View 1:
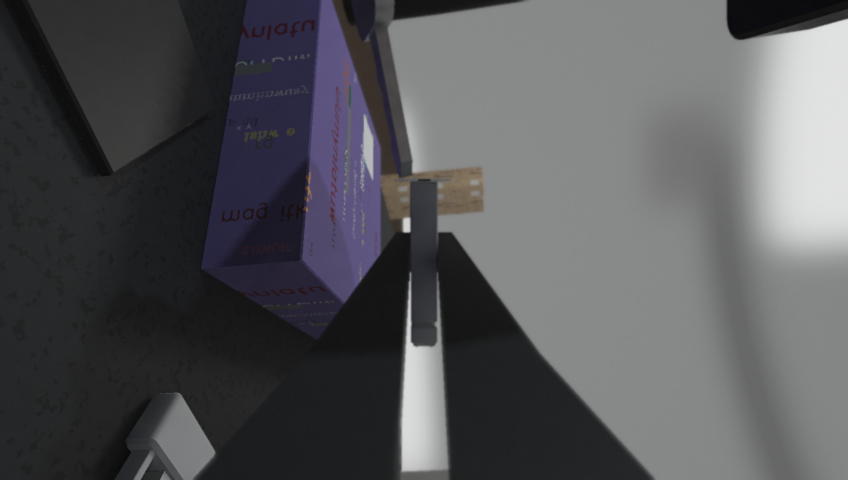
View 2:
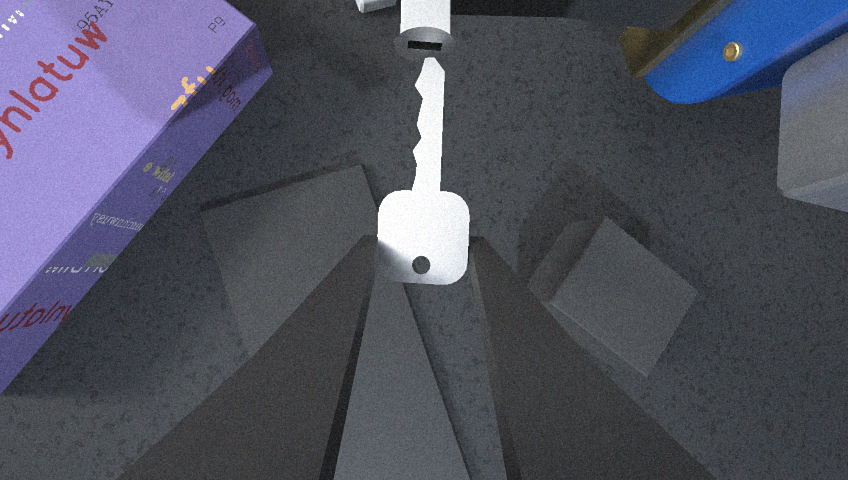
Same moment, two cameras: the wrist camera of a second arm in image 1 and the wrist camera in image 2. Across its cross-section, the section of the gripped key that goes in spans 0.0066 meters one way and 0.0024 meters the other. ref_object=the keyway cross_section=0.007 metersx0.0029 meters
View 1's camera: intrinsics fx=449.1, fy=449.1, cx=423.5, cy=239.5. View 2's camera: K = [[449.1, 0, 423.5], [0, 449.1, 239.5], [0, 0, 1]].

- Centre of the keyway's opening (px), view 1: (424, 180)
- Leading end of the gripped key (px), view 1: (405, 176)
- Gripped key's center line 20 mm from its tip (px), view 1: (386, 75)
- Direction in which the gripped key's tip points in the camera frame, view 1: [0.19, 0.97, 0.17]
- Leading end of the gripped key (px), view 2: (430, 59)
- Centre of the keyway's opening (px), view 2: (424, 45)
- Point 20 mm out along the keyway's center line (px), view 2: (423, 138)
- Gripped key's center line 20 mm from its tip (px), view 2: (427, 153)
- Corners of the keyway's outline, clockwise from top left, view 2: (408, 40), (442, 43), (440, 51), (407, 48)
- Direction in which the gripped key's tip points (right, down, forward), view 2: [0.04, -1.00, -0.02]
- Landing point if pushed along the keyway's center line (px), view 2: (430, 56)
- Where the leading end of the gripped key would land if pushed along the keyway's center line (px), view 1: (405, 180)
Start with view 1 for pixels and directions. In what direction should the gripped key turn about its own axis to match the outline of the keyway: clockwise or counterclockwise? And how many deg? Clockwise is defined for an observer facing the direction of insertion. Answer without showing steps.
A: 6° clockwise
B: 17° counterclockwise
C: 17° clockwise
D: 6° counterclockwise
C
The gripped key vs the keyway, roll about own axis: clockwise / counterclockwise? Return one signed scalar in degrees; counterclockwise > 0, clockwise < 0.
+17
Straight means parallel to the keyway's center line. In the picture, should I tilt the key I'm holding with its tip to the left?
Yes
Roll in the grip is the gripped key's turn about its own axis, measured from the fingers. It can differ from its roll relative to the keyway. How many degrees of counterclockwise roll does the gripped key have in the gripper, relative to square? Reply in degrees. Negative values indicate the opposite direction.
+10
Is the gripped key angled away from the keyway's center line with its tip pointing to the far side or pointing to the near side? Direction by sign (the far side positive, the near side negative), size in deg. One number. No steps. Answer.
0
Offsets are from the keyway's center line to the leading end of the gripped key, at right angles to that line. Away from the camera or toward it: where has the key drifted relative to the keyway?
Toward it
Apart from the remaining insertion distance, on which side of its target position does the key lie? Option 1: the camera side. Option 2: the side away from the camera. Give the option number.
1
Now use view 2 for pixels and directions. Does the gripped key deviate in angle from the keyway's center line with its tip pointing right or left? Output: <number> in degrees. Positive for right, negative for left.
+2
